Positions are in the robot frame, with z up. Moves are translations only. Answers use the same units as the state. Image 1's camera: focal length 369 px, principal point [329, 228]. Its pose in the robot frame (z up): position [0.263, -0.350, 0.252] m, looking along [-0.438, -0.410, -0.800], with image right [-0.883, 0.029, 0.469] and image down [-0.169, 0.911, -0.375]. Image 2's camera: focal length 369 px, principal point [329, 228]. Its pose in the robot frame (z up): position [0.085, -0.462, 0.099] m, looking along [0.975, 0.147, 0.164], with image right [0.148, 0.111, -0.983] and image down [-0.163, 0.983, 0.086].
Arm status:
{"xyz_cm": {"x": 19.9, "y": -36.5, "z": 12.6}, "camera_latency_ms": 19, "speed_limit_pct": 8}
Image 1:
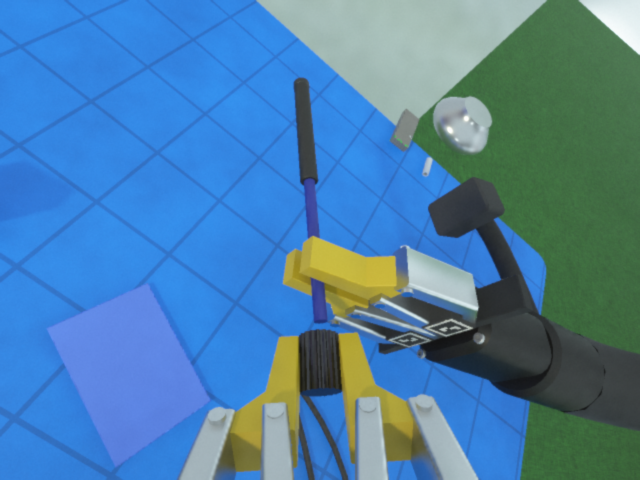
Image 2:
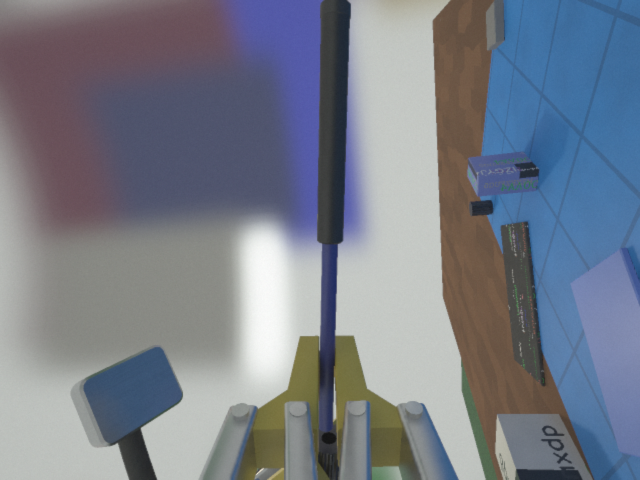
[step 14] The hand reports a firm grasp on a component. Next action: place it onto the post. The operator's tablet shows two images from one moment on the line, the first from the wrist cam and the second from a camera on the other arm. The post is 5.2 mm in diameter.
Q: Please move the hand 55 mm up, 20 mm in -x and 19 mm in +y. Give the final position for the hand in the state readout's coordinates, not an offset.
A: {"x": 17.9, "y": -34.6, "z": 18.1}
